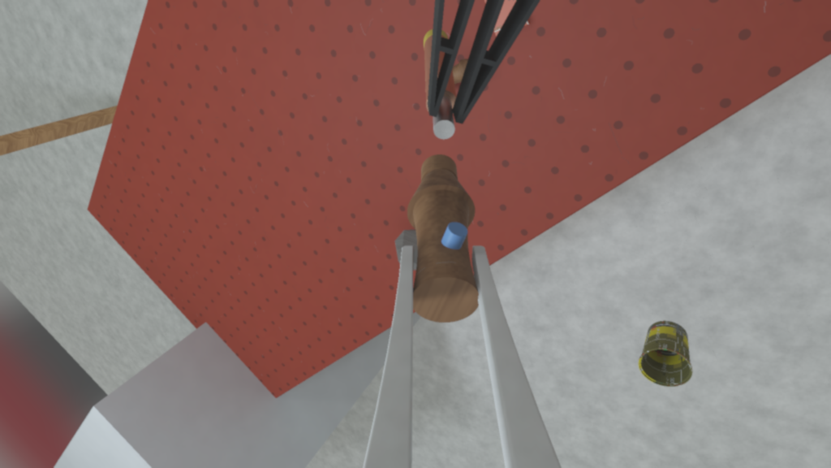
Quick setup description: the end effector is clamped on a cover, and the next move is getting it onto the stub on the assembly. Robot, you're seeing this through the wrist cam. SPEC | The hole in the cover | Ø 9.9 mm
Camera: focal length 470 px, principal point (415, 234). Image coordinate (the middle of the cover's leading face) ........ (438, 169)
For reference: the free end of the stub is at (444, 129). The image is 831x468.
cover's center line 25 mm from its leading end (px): (440, 204)
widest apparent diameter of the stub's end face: 21 px
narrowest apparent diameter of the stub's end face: 19 px
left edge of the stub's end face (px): (433, 130)
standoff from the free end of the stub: 19.3 mm
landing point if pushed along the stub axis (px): (437, 146)
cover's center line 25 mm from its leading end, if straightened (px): (441, 204)
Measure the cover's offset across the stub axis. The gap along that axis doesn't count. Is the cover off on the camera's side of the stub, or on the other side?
the other side
